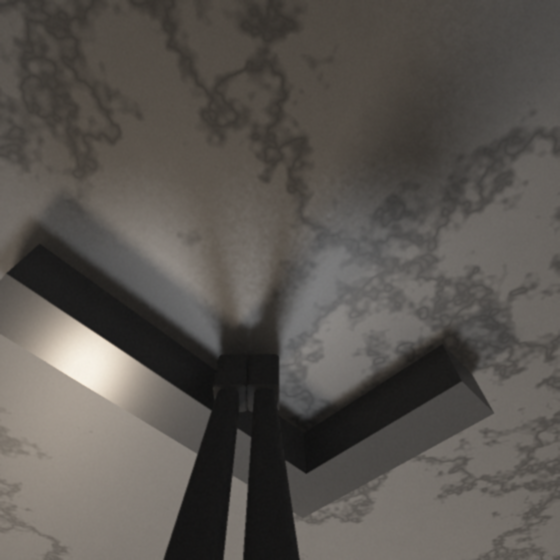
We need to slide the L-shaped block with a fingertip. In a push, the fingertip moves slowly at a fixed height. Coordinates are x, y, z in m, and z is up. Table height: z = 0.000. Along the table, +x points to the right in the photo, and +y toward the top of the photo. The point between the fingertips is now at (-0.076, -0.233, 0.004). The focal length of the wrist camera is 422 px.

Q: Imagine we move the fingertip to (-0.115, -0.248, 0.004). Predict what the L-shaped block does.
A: It slides, and turns counterclockwise by about 20° (seen from above).

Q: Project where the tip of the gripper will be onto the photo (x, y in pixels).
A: (136, 400)

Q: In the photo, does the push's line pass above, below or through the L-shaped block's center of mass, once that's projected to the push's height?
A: Above it

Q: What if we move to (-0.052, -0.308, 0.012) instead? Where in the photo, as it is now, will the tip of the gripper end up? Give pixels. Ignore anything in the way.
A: (315, 523)
